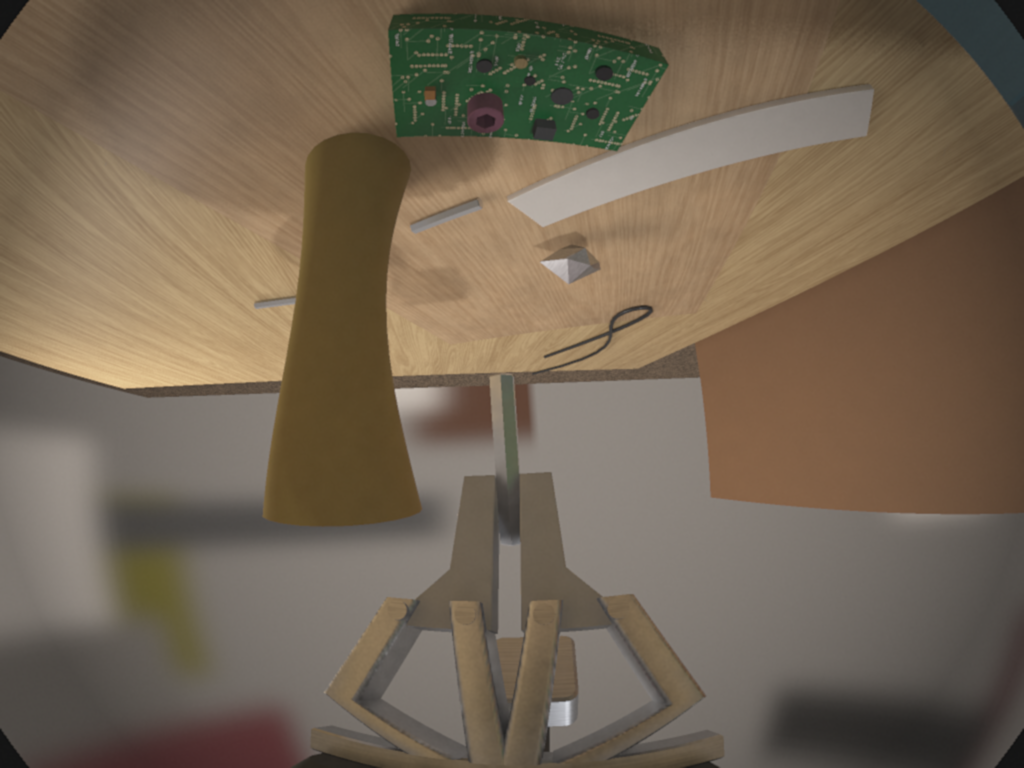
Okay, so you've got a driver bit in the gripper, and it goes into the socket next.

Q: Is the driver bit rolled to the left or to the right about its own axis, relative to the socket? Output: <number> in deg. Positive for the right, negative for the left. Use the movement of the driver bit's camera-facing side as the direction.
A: -15
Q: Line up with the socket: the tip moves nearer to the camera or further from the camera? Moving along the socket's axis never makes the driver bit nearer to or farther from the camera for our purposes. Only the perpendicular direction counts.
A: Nearer
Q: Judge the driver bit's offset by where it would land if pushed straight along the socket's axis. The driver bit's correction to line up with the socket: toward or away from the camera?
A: Toward
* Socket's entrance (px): (485, 121)
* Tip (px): (501, 375)
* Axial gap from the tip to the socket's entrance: 87 mm
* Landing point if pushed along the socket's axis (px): (488, 134)
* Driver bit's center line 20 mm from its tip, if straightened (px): (506, 451)
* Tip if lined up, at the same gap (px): (499, 370)
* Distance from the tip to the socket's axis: 7 mm
